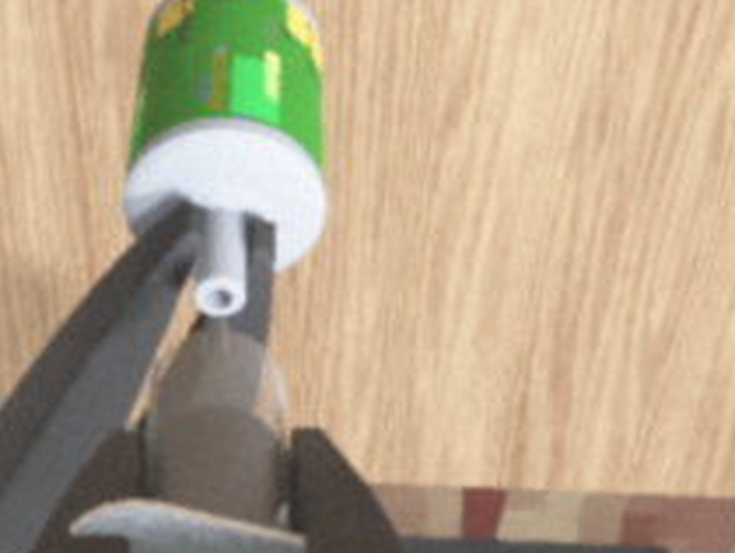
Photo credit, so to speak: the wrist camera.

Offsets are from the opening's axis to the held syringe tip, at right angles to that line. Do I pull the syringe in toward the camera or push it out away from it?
Push it out away from the camera, 2.8 mm.

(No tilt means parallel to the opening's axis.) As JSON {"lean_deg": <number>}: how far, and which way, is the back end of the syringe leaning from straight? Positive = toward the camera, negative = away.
{"lean_deg": 18}

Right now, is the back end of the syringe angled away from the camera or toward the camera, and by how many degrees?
Toward the camera, 18 degrees

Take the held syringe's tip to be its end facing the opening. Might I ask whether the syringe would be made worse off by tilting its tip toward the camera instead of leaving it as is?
No

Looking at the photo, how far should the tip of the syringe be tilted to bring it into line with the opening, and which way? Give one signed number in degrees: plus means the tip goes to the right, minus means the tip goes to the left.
2°
